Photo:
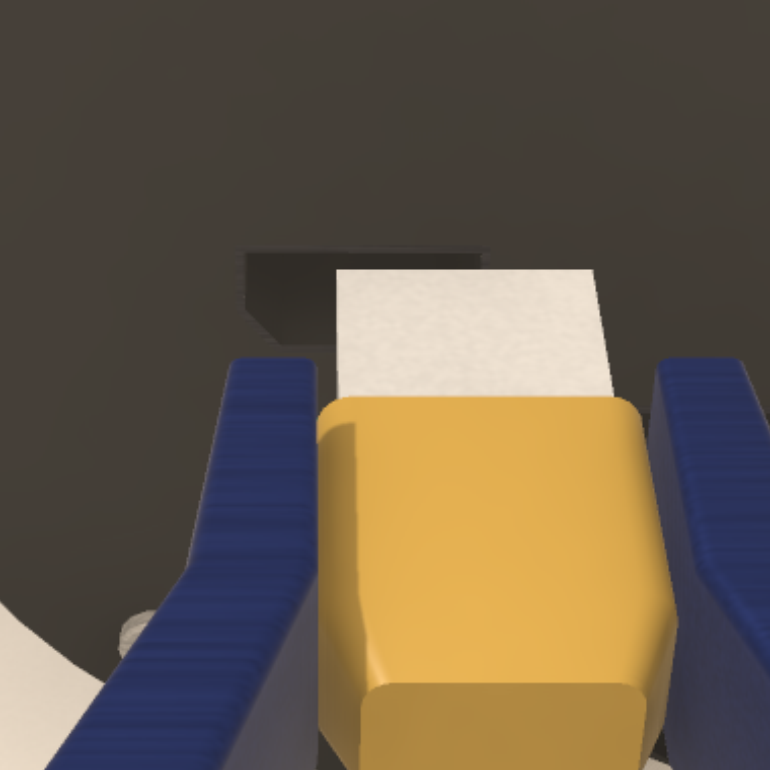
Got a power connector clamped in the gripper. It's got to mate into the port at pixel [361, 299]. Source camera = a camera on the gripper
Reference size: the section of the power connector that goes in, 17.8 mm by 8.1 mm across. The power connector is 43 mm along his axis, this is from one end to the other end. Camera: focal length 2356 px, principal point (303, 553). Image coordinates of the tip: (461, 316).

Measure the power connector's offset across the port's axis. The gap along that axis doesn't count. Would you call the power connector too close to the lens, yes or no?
Yes
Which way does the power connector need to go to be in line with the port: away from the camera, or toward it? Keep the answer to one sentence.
It needs to go away from the camera.
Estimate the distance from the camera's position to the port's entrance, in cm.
18.7 cm
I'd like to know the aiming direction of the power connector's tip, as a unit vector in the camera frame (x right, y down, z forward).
[0.00, -0.64, 0.77]
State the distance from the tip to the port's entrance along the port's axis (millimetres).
16
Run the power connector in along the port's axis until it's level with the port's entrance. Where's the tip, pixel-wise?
(452, 198)
